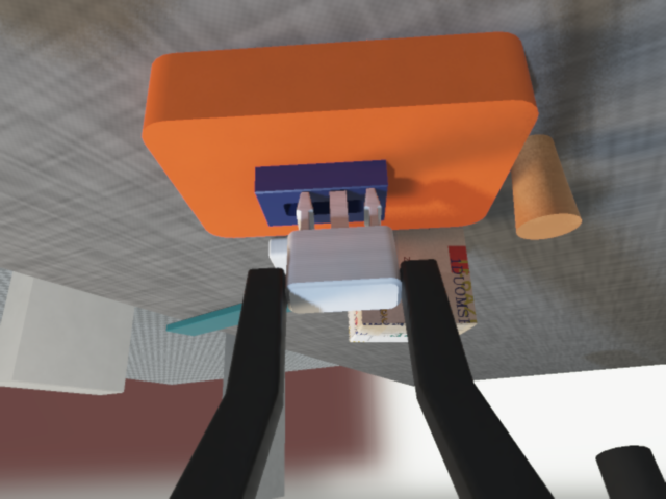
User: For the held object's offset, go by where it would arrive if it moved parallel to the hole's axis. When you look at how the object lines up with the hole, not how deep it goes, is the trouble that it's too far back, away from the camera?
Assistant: No
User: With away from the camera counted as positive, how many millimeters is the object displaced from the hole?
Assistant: -7.4 mm
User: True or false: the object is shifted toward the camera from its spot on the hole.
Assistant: True
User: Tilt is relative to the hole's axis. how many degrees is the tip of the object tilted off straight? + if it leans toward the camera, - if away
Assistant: -22.6°
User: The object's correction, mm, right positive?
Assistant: -4.3 mm
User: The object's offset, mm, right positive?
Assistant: 4.3 mm
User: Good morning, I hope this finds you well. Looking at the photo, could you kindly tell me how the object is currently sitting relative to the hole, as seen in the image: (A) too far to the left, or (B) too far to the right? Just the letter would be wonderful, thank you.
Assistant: B
